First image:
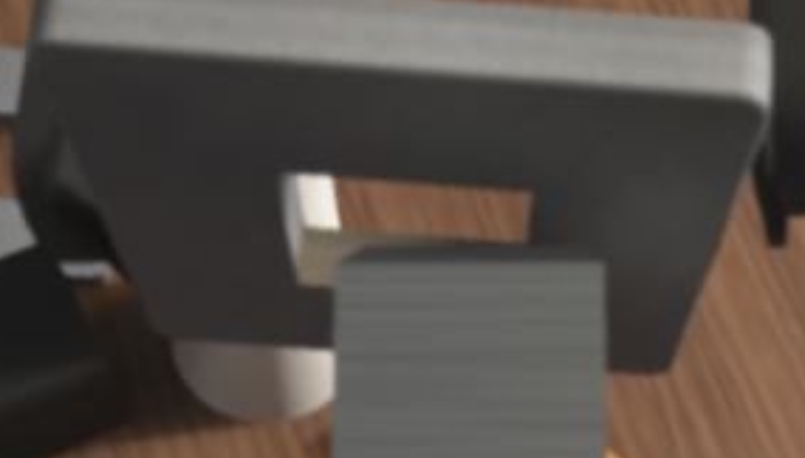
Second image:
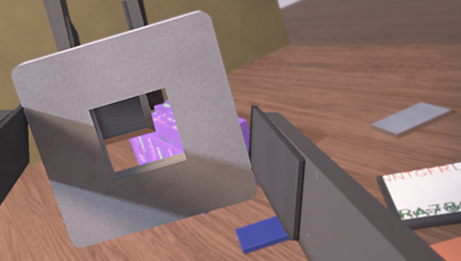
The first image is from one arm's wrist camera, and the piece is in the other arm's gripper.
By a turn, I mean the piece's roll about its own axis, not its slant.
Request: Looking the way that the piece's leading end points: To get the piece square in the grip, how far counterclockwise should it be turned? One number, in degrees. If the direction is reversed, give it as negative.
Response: -17
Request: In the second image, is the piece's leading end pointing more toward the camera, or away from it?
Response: Away
